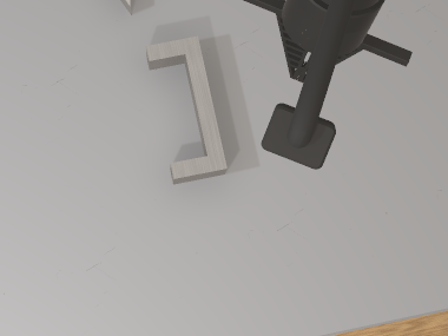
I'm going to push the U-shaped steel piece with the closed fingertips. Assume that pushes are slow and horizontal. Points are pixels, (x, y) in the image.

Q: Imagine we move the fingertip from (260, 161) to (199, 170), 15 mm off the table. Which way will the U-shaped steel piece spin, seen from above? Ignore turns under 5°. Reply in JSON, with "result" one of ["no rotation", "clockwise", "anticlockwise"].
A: {"result": "clockwise"}
